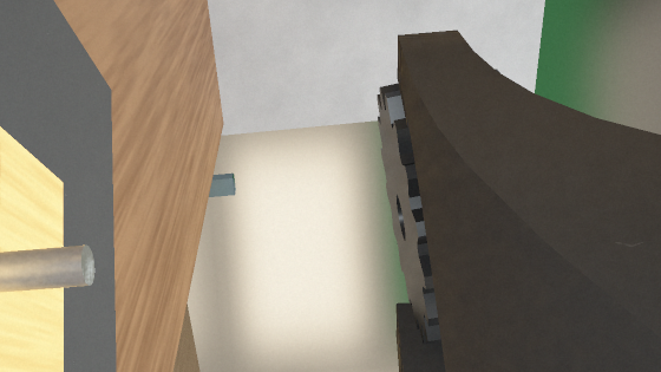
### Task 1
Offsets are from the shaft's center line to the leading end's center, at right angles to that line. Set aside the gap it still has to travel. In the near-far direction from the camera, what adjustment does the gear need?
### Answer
Move it farther from the camera.

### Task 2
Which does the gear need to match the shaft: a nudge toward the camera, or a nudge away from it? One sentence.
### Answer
It needs a nudge away from the camera.

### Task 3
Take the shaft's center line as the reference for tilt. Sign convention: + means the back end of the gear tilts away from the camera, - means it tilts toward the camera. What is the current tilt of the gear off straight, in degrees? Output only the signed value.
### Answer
-3

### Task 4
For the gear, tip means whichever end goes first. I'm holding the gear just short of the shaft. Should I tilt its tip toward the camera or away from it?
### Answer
Toward the camera.

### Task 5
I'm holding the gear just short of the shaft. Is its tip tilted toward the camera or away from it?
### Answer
Away from the camera.

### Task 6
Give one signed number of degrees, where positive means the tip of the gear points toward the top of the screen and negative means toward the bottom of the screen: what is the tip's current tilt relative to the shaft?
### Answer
-6

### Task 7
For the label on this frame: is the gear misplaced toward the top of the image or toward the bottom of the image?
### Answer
Top

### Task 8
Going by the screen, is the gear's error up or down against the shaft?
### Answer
The error is up on the screen.
